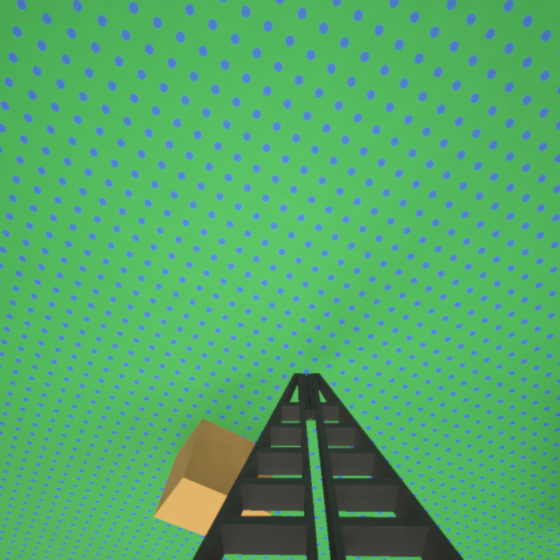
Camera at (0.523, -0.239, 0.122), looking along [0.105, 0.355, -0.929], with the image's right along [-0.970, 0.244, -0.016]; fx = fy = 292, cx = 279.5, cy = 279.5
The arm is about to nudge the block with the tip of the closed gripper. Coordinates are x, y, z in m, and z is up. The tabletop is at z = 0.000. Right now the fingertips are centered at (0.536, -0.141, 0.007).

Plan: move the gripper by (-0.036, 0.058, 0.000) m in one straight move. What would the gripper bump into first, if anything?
Nothing

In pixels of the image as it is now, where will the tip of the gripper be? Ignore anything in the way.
(393, 448)

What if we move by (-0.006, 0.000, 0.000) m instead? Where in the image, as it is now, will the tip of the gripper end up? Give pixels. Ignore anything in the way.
(318, 375)

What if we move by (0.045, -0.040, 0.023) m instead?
(174, 359)
